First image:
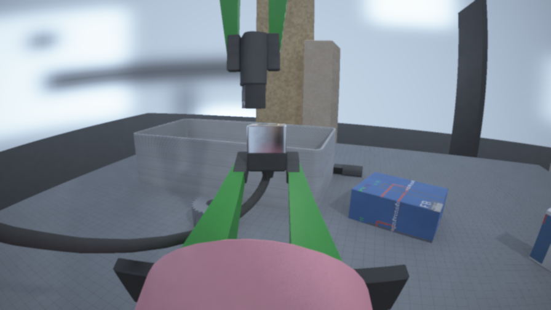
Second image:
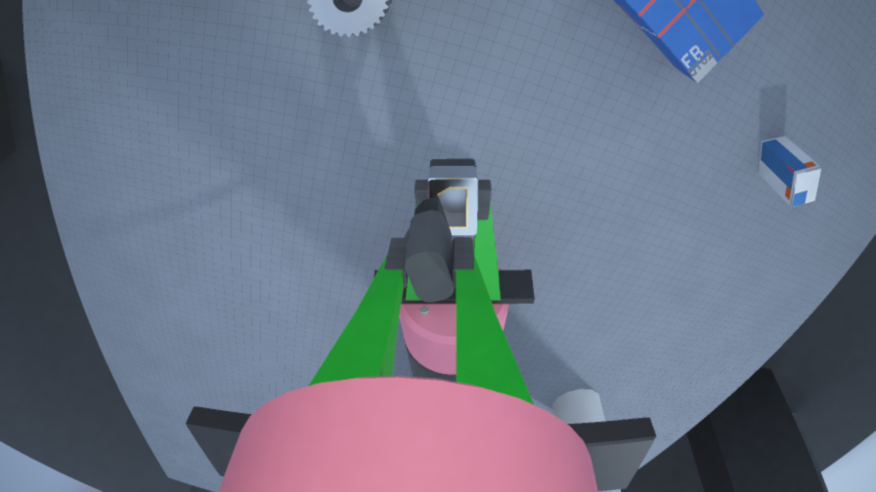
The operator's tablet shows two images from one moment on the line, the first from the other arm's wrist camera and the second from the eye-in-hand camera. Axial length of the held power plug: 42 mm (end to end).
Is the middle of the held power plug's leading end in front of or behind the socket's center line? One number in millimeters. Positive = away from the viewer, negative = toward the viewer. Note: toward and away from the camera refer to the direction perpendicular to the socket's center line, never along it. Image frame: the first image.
0.7
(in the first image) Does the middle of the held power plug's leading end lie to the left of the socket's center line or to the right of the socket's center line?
left
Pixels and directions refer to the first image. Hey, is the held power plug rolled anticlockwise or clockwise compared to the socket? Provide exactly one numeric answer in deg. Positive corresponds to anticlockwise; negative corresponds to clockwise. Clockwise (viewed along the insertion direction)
17
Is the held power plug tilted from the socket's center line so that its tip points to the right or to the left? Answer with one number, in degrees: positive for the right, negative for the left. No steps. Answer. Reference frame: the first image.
-1
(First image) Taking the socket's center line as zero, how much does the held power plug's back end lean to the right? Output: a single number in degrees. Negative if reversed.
1
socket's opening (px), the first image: [267, 124]
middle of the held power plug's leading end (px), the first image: [252, 108]
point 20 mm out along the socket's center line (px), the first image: [267, 88]
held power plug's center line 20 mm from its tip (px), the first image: [253, 73]
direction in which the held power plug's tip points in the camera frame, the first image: [-0.01, 0.99, 0.14]
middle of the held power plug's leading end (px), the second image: [432, 217]
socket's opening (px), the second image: [453, 208]
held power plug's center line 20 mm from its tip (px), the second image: [431, 243]
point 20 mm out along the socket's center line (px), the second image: [453, 231]
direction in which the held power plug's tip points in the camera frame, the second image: [0.01, -0.51, 0.86]
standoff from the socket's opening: 9.0 mm
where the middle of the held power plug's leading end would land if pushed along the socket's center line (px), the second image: [433, 208]
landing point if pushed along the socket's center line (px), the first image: [252, 124]
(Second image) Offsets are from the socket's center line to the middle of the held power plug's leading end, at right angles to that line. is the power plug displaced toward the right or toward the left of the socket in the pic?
toward the left
